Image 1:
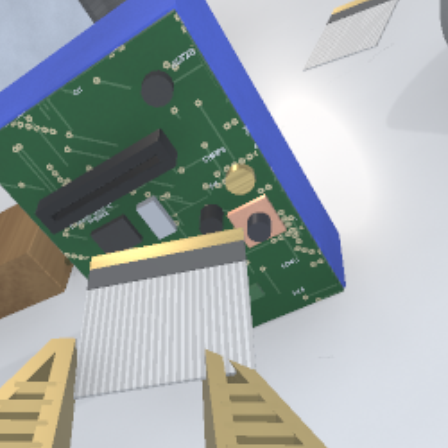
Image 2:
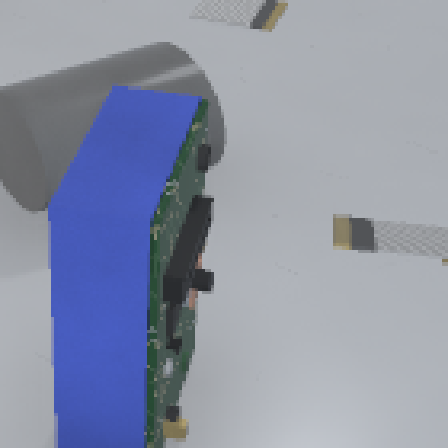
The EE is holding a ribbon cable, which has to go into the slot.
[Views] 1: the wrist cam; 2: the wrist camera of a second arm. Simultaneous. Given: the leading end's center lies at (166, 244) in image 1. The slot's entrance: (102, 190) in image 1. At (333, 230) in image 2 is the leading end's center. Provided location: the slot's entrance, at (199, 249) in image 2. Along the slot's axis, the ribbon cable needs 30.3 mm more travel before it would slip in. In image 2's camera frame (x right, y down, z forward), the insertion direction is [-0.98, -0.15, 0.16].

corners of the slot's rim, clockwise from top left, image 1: (50, 216), (155, 155), (160, 162), (55, 222)
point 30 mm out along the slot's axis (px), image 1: (83, 276)
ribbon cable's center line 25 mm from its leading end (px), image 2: (435, 241)
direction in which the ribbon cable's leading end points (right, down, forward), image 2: [-0.99, -0.11, 0.11]
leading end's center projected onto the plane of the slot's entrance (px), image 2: (213, 213)
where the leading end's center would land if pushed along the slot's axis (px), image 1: (176, 157)
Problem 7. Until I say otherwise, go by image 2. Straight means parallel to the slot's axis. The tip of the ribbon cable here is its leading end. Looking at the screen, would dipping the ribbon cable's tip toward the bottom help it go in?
No
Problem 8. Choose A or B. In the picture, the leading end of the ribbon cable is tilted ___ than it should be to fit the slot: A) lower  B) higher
A
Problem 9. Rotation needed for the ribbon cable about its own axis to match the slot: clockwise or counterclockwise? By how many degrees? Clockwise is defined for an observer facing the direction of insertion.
counterclockwise, 20 deg
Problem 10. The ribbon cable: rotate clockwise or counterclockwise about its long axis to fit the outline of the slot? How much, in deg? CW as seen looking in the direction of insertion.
counterclockwise, 20 deg
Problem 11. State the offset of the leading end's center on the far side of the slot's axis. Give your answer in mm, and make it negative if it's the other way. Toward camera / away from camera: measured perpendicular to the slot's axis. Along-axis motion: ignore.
16.6
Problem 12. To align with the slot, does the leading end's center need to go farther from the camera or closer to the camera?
closer
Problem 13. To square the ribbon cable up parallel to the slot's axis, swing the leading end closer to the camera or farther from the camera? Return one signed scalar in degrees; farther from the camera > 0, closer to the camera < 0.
3
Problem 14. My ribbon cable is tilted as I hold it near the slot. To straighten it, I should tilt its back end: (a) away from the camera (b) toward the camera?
b
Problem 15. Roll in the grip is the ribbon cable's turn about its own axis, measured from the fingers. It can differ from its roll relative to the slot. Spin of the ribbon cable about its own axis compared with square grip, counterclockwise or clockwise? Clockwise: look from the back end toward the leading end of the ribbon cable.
counterclockwise
